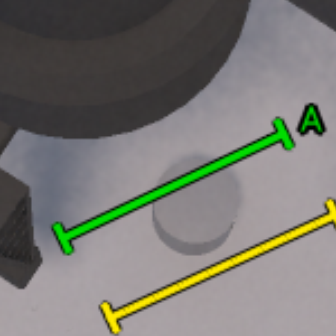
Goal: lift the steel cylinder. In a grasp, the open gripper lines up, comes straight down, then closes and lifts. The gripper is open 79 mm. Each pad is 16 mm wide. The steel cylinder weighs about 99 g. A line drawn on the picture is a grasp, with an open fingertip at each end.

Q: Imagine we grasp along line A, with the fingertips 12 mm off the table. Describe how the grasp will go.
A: It's held firmly, and lifts cleanly.
